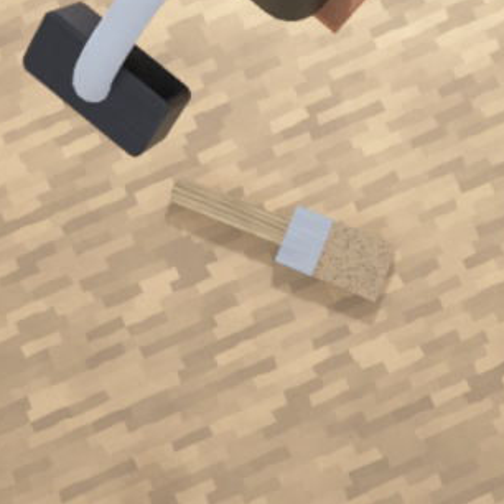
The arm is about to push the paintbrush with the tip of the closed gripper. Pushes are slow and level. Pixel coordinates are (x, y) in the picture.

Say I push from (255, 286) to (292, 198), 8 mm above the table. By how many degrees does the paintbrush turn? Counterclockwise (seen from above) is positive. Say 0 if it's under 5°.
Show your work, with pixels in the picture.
In the picture, it goes mostly up.
The center of mass is at (294, 236).
The push's line passes left of the center of mass.
Pushing up, left of the center of mass, turns it clockwise.
Answer: -28
